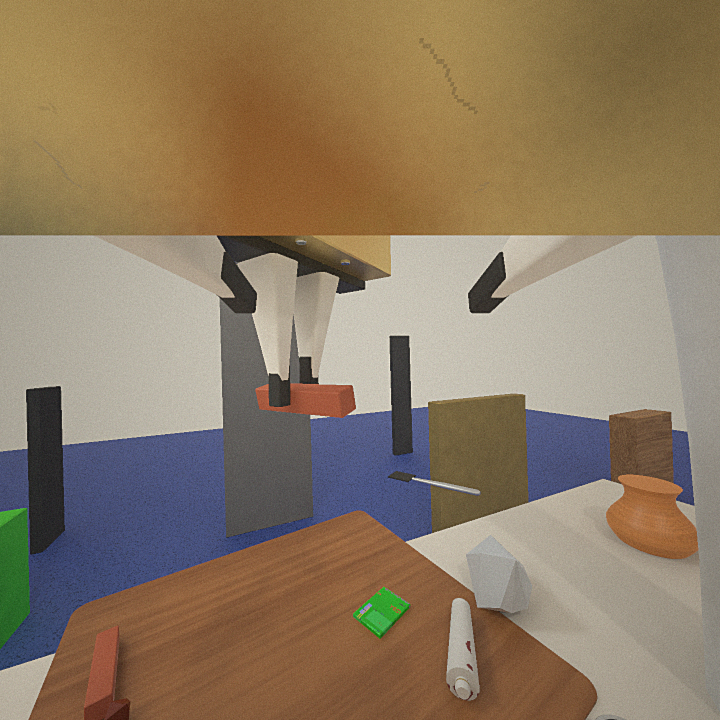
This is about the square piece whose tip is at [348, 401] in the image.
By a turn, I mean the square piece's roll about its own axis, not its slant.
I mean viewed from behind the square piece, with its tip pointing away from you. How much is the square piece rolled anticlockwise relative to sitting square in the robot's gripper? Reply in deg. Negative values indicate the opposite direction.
-12
